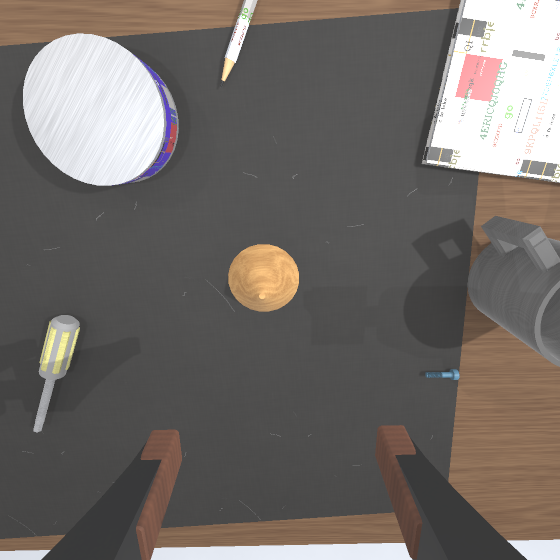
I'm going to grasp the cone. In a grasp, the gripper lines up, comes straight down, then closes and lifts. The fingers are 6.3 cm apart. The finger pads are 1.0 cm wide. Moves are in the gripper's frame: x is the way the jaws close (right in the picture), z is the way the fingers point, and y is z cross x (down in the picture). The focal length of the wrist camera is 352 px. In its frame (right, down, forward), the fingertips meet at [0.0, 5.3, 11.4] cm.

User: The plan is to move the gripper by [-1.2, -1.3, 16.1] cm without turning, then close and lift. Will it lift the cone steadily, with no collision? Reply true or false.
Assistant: false

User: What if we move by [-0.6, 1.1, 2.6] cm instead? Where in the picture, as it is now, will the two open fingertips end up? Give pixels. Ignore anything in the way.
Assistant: [184, 418] and [340, 415]

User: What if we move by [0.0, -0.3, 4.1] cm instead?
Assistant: [204, 366] and [350, 364]
